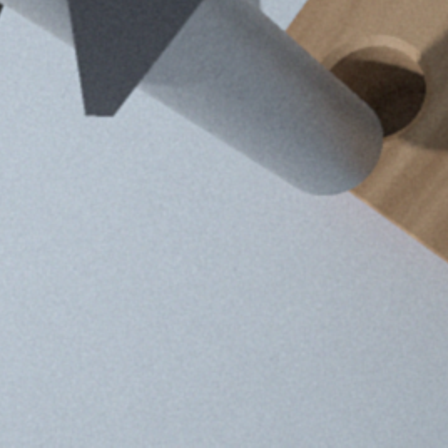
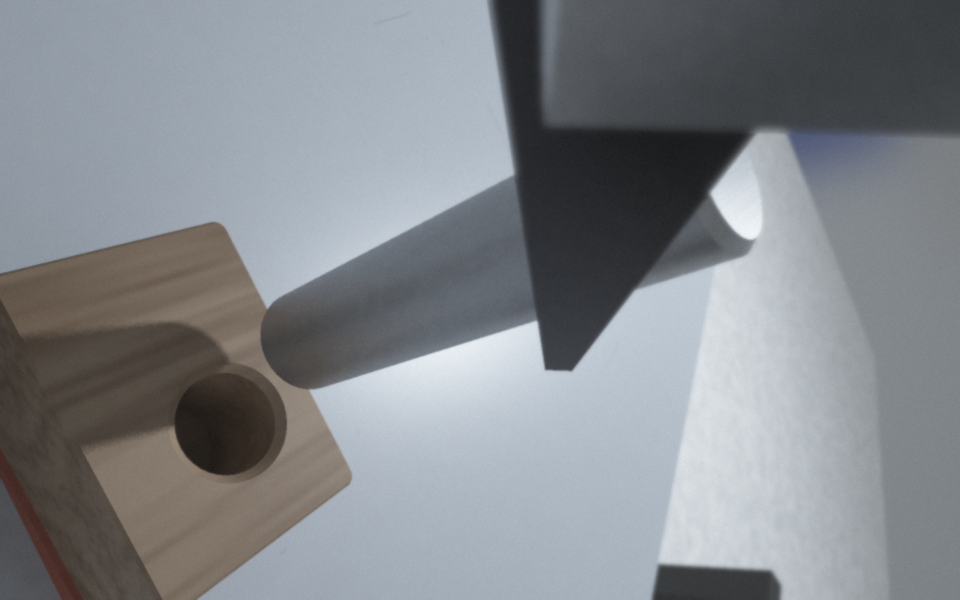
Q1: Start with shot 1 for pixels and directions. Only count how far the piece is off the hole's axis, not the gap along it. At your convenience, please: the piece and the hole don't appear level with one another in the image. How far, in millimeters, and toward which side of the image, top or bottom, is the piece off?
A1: Toward the bottom, 17 mm
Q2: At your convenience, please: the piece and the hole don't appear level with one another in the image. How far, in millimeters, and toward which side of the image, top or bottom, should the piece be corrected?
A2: Toward the top, 17 mm
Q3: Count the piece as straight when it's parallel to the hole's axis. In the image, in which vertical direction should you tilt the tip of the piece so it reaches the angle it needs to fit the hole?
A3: Up
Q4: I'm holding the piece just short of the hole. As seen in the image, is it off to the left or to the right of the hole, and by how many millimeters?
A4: To the left, 6 mm
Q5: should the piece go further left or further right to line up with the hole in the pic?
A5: further right
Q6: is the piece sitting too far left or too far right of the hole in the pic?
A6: too far left
